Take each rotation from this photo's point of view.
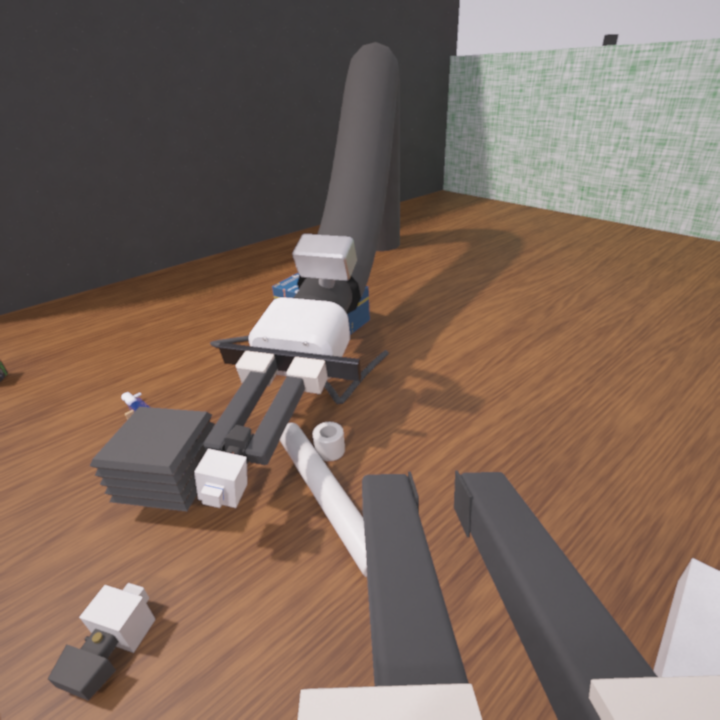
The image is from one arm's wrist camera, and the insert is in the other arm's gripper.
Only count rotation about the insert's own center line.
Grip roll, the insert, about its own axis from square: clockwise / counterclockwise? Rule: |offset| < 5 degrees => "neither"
Clockwise
